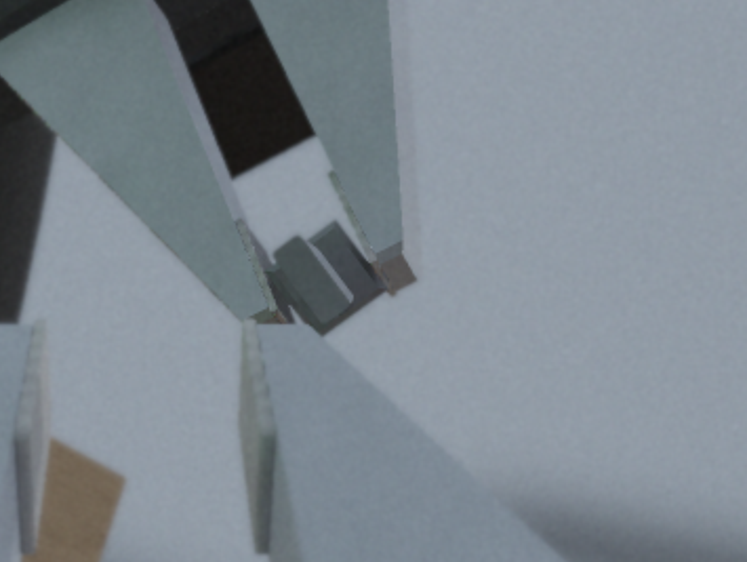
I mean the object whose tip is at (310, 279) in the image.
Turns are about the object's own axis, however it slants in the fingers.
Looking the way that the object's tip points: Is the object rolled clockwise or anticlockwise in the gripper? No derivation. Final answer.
clockwise

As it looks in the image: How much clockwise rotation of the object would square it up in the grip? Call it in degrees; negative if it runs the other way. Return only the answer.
10

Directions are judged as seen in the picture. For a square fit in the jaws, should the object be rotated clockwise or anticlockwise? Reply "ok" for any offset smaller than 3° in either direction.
clockwise
